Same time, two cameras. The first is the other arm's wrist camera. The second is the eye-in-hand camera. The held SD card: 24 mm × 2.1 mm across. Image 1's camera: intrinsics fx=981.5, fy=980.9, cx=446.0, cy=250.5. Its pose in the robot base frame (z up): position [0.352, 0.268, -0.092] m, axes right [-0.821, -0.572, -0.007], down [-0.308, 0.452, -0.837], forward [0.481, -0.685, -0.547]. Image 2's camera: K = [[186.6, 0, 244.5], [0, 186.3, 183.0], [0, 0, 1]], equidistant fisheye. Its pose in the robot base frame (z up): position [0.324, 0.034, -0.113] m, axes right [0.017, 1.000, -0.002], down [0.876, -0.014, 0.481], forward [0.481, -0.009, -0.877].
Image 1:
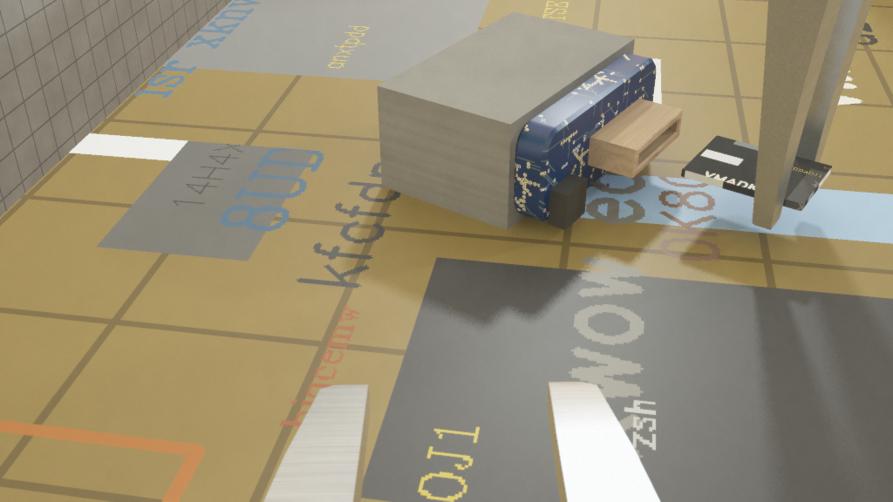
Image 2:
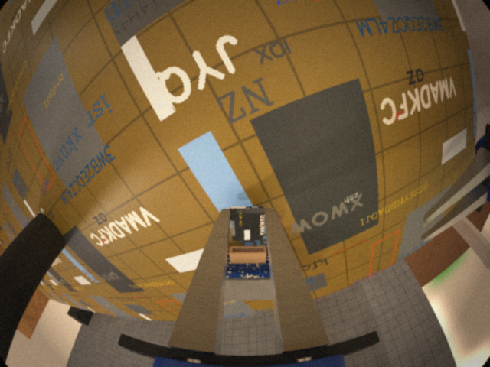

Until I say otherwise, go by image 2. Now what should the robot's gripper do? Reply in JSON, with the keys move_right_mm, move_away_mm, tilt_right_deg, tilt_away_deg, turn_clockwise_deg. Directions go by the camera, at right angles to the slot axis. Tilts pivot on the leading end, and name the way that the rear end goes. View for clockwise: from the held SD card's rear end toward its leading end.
{"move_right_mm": 0.0, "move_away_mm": -0.3, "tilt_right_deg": 0, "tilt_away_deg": 0, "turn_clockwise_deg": 0}
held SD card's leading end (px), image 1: (699, 155)
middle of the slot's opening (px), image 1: (659, 143)
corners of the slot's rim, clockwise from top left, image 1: (639, 154), (679, 119), (677, 132), (638, 167)
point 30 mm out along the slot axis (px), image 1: (765, 172)
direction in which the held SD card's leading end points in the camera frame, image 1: [-0.82, -0.31, 0.48]
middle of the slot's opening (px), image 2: (247, 249)
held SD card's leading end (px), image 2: (247, 239)
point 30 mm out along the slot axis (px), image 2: (247, 222)
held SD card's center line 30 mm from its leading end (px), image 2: (247, 209)
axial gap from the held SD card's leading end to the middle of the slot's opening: 11.7 mm
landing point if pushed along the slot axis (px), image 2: (247, 249)
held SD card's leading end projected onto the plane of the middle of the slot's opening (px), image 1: (659, 144)

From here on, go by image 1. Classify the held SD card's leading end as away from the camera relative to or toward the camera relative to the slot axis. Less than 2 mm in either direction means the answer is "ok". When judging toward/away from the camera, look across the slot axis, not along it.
ok
